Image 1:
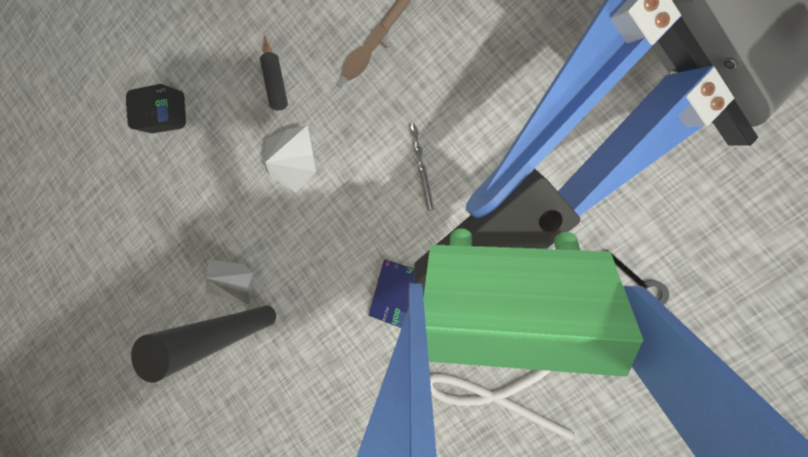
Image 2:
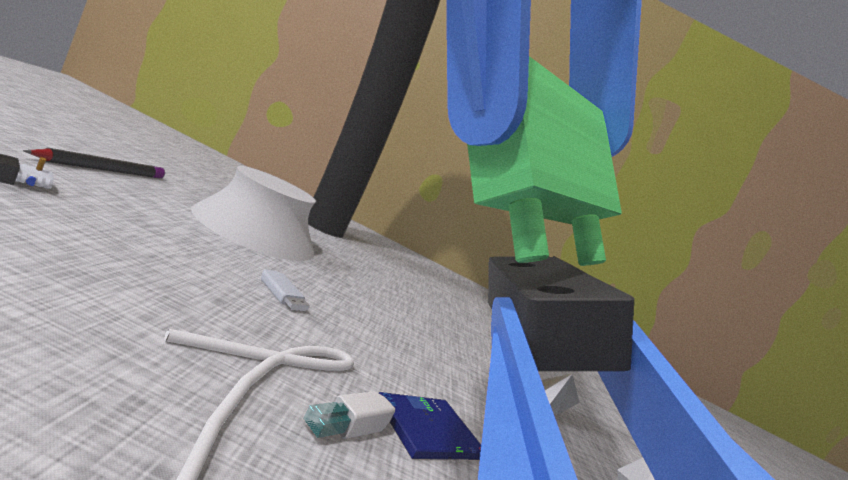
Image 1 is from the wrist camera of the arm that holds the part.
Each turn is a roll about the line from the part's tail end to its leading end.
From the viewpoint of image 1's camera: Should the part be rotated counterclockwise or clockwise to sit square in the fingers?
Clockwise
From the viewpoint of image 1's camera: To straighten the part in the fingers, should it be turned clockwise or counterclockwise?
Clockwise
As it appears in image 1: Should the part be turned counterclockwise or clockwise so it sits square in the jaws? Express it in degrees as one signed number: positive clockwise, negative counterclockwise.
4
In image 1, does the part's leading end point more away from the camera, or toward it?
Away
